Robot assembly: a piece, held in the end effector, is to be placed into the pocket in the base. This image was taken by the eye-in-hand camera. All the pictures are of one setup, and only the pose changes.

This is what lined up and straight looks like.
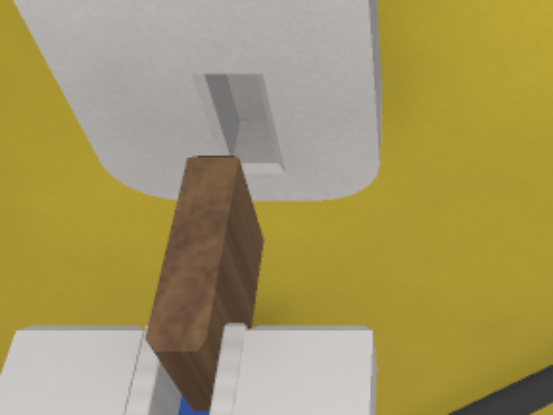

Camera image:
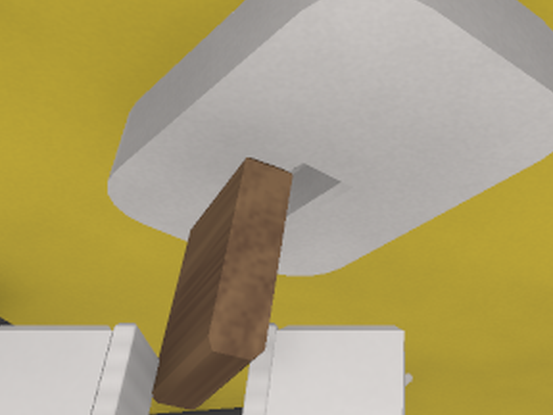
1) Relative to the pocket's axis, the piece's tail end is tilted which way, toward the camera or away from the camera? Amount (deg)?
Toward, 0.7°
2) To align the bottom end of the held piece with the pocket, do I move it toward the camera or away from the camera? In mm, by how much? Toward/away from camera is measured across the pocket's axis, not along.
Away, 12 mm
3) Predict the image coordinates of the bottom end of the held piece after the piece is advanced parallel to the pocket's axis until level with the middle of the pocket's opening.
(248,152)

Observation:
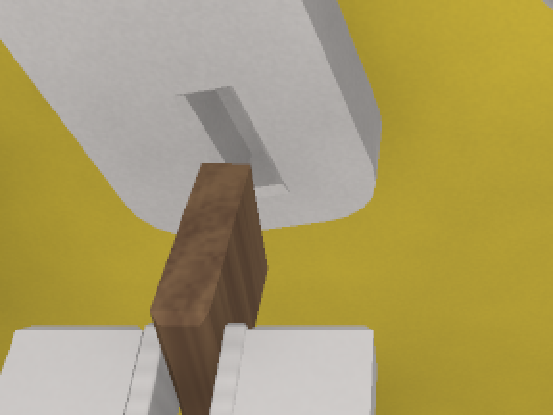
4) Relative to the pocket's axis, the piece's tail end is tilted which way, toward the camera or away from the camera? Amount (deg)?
Toward, 4.6°
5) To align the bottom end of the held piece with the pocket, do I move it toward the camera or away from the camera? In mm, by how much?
Away, 2 mm
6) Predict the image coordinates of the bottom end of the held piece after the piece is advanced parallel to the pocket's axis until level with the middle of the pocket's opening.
(256,144)

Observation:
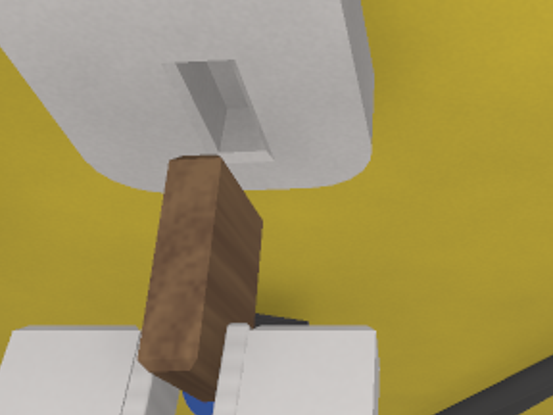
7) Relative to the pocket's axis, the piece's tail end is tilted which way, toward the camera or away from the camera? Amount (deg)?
Away, 6.5°
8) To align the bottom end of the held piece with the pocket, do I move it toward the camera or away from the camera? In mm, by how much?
Toward, 2 mm
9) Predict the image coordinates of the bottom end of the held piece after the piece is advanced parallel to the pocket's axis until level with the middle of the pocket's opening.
(231,124)

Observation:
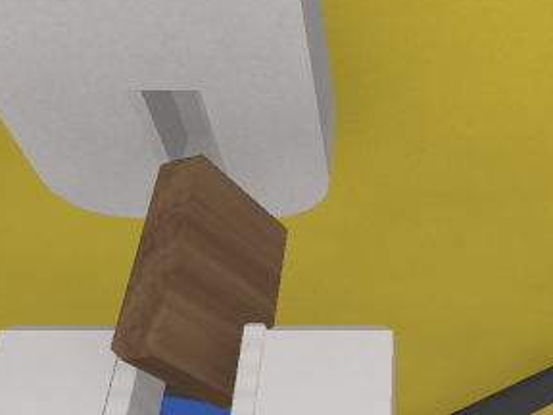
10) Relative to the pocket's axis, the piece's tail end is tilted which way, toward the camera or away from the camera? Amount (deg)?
Away, 2.8°
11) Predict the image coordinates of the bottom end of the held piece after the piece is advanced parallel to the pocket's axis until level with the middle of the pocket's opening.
(237,147)

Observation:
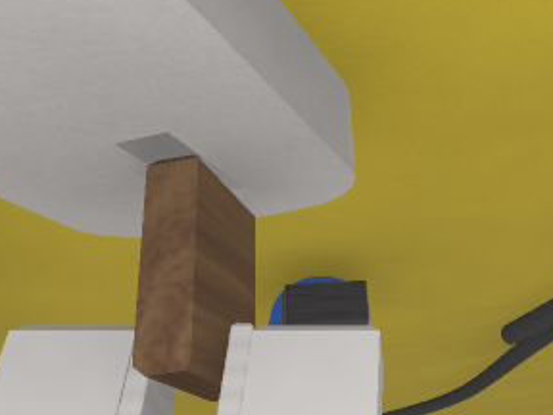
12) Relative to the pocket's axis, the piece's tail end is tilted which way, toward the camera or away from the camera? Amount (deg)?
Toward, 2.3°
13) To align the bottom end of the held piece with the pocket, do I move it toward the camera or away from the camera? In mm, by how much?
Toward, 2 mm
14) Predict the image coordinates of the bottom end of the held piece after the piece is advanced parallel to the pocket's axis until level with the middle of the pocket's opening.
(205,182)

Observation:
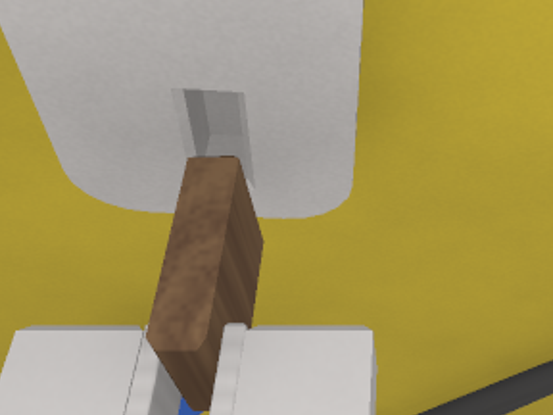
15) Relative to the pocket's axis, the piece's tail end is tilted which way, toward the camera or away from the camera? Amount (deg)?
Toward, 0.7°
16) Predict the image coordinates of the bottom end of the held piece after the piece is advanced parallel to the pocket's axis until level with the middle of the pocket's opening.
(239,145)

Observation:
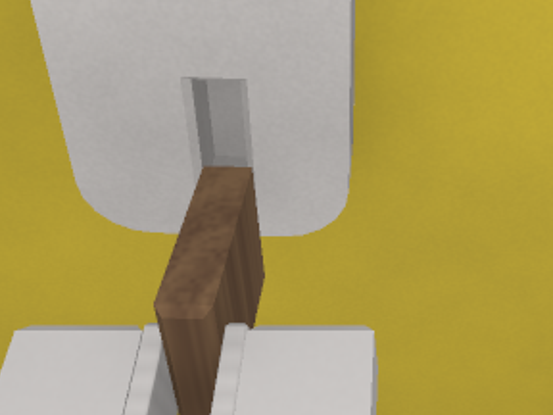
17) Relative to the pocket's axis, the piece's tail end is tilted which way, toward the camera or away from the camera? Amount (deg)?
Toward, 0.8°
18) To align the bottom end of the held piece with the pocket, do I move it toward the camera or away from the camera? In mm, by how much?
Toward, 1 mm
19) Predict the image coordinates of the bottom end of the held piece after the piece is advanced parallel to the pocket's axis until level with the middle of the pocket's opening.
(252,156)
